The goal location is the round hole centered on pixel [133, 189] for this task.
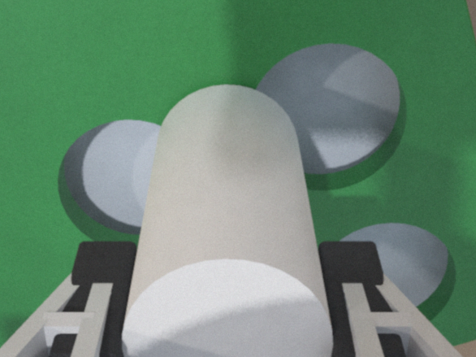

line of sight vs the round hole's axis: 29 degrees
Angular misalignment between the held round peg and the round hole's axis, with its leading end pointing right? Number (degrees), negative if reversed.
0
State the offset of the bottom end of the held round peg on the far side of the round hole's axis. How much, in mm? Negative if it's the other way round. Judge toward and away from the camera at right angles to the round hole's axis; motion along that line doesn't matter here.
-11.7
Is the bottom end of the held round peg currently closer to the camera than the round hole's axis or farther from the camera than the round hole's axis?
closer
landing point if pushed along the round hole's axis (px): (227, 149)
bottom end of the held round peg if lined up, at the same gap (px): (132, 192)
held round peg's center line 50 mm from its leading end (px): (227, 302)
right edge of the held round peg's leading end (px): (297, 160)
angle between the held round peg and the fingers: 3 degrees
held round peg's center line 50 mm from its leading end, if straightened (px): (227, 302)
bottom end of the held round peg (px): (227, 151)
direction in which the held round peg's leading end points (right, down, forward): [0.00, -0.51, 0.86]
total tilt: 0 degrees
